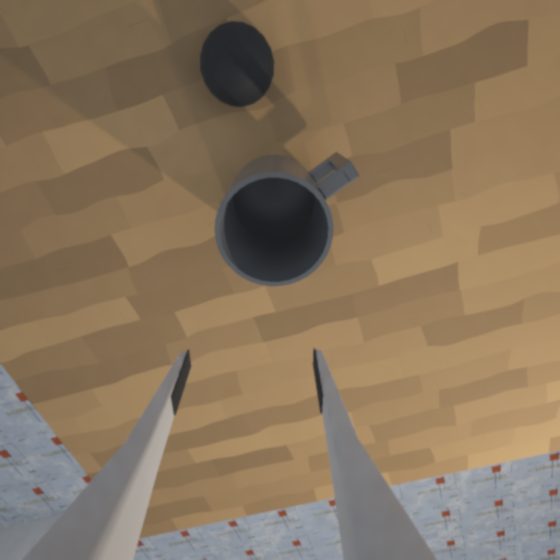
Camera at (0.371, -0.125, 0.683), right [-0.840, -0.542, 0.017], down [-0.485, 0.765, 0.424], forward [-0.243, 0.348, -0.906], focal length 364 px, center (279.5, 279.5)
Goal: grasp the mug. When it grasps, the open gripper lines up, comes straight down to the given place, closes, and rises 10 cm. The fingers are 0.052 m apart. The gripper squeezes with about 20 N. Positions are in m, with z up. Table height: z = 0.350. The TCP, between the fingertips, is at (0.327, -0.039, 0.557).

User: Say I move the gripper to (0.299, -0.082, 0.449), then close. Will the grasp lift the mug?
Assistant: No

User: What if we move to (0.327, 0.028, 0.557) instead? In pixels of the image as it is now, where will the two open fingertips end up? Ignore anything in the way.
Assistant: (127, 453) and (234, 451)

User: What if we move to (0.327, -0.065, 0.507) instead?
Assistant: (232, 264) and (331, 263)

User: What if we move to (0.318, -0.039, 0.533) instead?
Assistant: (216, 335) and (322, 334)

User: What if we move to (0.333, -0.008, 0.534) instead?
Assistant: (159, 368) and (262, 367)
